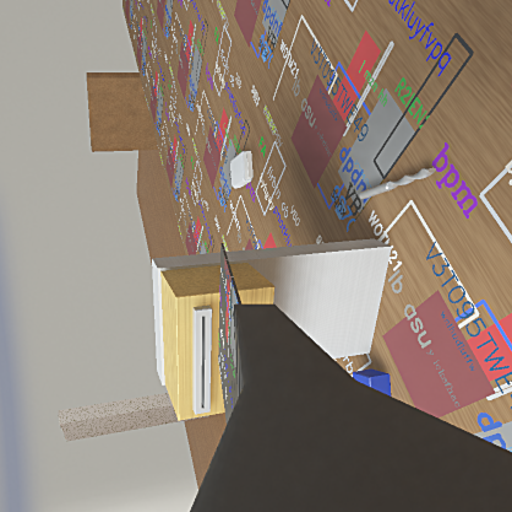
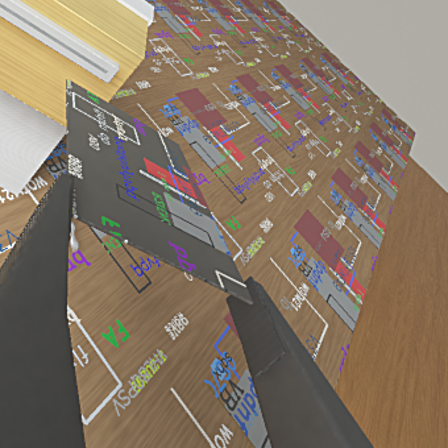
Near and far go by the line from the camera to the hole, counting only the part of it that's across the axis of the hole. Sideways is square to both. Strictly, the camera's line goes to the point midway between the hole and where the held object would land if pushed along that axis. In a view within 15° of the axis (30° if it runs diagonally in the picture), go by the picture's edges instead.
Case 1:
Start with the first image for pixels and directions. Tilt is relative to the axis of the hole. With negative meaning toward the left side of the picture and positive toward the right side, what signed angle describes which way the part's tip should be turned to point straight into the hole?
-11°
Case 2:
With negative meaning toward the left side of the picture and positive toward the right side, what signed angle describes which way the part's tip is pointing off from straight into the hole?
+11°
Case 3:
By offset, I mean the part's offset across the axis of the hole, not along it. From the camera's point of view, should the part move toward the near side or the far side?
Toward the far side.
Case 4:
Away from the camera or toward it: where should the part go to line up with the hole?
Away from it
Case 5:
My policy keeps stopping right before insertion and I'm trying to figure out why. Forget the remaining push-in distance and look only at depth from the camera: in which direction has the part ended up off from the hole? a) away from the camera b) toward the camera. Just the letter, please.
b
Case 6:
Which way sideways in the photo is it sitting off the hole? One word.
right
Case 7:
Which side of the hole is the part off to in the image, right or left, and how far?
Right, 22 mm
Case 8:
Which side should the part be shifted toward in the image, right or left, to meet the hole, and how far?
Left, 22 mm
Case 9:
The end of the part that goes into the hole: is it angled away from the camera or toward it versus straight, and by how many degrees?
Away from the camera, 10°
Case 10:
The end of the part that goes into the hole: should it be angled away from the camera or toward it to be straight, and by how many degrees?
Toward the camera, 10°
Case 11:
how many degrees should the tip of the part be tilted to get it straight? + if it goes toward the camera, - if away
+10°
